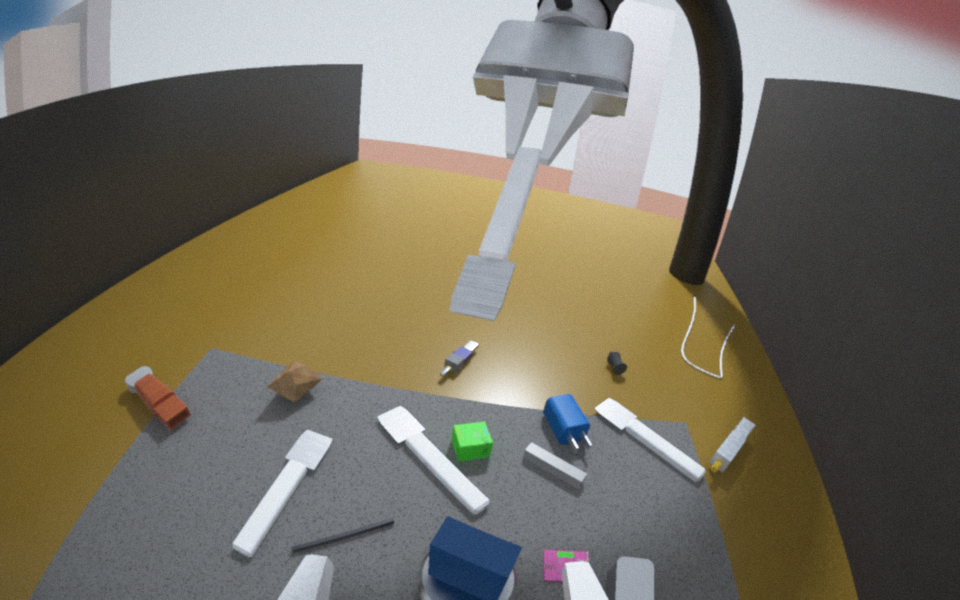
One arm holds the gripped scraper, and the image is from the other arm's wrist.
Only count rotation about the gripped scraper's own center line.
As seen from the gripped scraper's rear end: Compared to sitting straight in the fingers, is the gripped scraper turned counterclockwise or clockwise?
clockwise
